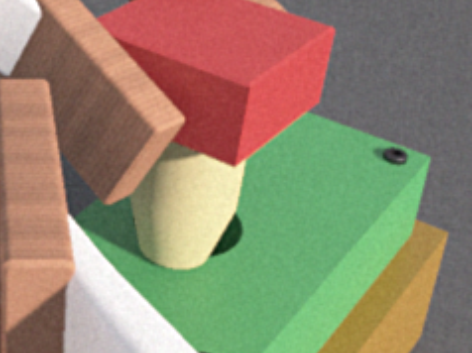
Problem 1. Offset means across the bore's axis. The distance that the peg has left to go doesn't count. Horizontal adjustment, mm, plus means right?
2 mm

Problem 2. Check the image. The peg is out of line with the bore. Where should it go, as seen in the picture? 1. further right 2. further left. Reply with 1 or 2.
1

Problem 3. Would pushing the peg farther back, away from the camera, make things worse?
No

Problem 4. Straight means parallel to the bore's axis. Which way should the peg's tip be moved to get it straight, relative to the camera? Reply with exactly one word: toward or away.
away

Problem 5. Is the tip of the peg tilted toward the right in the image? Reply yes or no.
no
